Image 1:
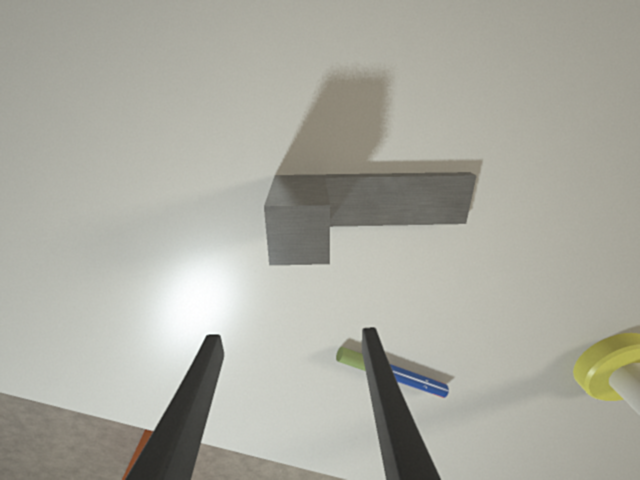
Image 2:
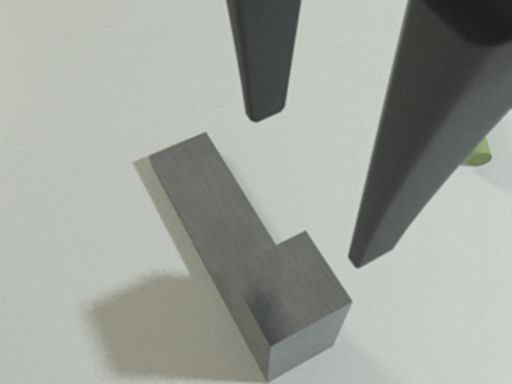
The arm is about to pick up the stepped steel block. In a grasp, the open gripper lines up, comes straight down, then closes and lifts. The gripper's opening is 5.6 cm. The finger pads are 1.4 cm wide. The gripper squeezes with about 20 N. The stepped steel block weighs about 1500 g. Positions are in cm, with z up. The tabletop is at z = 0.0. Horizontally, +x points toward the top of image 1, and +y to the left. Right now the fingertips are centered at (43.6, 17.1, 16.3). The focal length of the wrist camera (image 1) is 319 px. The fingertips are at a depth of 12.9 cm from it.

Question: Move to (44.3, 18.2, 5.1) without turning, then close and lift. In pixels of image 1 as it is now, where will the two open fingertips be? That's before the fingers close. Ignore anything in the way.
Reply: (244, 219) and (323, 217)

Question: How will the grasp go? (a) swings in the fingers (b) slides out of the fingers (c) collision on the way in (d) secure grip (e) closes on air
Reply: c
